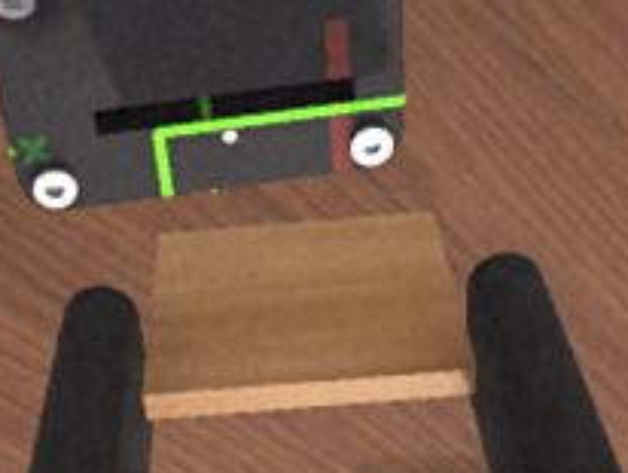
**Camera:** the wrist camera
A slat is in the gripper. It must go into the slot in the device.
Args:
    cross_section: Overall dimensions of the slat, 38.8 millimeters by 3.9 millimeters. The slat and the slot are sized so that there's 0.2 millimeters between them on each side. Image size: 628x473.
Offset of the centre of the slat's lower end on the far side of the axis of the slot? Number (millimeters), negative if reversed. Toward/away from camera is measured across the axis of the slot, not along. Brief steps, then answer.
Leading end at (296, 233), slot at (226, 106)
Gap along the axis ≈ 17.5 mm
Pushed straight in, it lands at (279, 166)
Its miss has a component of 70.8 px further from the camera
Scale that way ≈ 5.58 px/mm
Offset = 70.8 / 5.58 = 12.7 mm
So: 12.7

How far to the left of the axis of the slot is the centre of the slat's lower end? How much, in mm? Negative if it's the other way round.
-5.9

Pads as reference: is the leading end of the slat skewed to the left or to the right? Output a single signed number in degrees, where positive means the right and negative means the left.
0

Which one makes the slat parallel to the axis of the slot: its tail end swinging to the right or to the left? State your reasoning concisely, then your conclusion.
Leading end at (296, 233)
30 mm back along its center line: (307, 367)
If it were straight, that would be at (333, 379)
The difference has a component of 22.5 px to the left
At about 8.29 px/mm, that's 22.5 / 8.29 = 2.7 mm
Its tail end leans asin(2.7 / 30) = 5° that way, so its leading end points to the right
So: right

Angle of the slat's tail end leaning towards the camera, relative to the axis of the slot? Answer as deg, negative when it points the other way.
5

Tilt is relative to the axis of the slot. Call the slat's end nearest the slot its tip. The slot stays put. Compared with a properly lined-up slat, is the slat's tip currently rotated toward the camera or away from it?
The tip is rotated 5° away from the camera.
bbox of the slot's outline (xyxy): [92, 76, 357, 136]
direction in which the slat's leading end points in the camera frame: [-0.02, -0.50, 0.87]
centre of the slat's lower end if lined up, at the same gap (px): (239, 170)
